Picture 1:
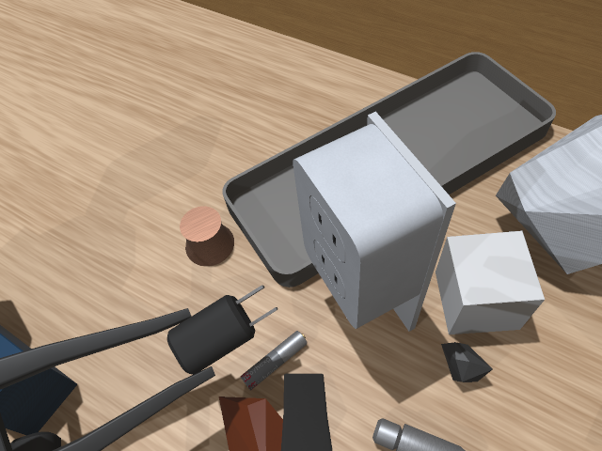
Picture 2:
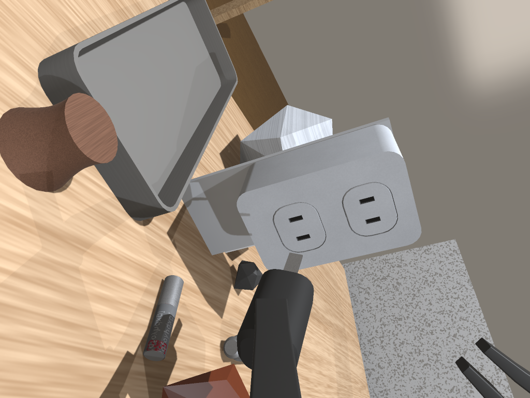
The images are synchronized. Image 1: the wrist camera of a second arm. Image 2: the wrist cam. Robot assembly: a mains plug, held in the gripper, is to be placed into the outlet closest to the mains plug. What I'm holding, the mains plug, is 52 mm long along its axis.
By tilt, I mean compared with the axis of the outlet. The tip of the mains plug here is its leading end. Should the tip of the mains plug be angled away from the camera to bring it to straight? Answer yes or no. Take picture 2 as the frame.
yes

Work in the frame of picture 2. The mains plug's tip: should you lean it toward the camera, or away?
away

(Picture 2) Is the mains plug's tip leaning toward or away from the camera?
It's leaning toward the camera.

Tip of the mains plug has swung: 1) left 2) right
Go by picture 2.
2

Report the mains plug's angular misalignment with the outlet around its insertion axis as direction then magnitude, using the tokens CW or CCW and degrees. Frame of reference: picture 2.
CW 22

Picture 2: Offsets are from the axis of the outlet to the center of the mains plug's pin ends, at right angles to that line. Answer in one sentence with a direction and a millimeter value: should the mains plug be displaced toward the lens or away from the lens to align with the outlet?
It should be displaced 1.1 mm away from the lens.

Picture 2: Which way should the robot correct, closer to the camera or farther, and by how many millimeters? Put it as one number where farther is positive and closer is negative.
+1.1 mm

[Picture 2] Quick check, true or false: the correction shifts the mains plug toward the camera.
False
